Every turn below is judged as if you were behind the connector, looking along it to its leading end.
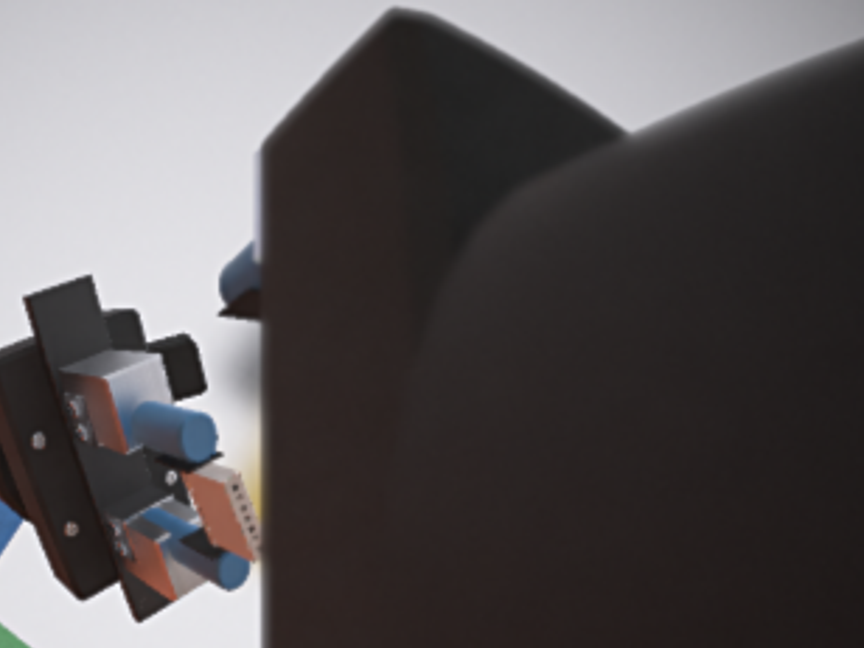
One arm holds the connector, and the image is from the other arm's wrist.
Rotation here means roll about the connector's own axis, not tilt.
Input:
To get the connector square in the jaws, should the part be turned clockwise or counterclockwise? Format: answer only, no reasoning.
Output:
Counterclockwise
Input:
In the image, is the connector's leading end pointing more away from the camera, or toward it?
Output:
Toward
